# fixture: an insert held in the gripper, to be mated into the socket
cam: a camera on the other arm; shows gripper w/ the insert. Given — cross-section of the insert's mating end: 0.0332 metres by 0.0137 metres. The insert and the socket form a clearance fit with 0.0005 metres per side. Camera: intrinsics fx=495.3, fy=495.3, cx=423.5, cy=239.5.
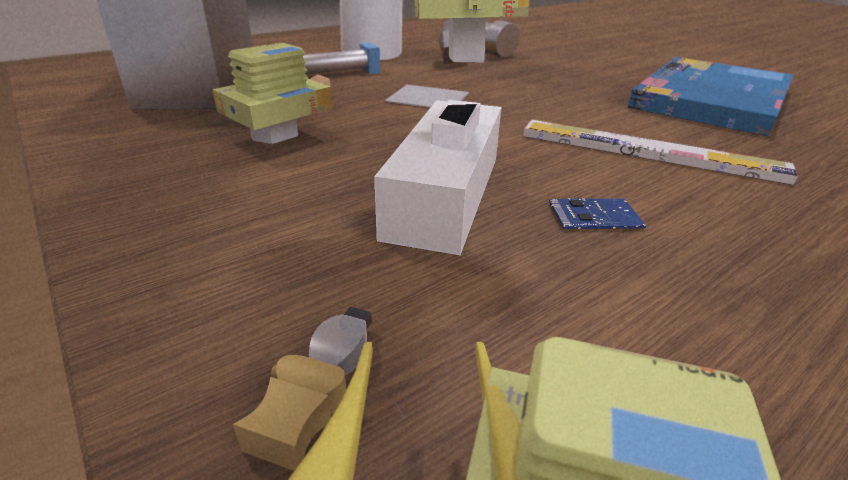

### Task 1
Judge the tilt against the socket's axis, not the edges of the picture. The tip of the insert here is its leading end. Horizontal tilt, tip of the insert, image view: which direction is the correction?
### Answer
Left
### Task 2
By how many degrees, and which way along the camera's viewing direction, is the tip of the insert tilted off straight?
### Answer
8° toward the camera
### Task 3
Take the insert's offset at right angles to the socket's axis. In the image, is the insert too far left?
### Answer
No
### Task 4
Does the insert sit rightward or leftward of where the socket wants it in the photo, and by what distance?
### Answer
Rightward, 2.2 mm
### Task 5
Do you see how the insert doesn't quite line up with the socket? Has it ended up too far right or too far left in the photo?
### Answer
It's ended up too far right.
